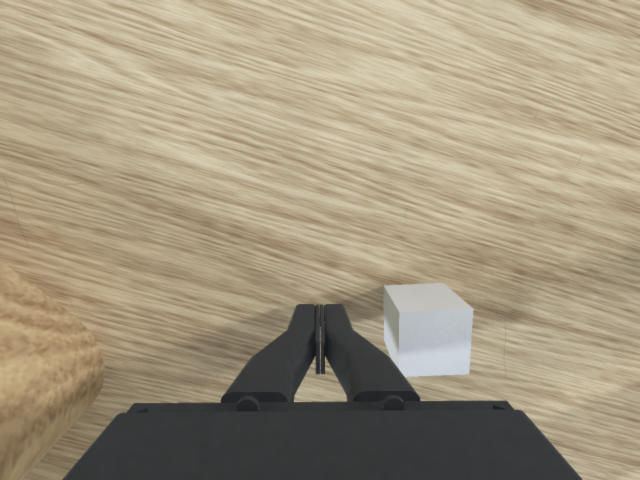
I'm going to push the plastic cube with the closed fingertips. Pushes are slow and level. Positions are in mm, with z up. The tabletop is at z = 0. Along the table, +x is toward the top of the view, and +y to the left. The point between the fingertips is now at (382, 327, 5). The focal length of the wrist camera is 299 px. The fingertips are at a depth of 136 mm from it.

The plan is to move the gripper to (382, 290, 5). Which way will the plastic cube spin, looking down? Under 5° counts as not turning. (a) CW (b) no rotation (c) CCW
b
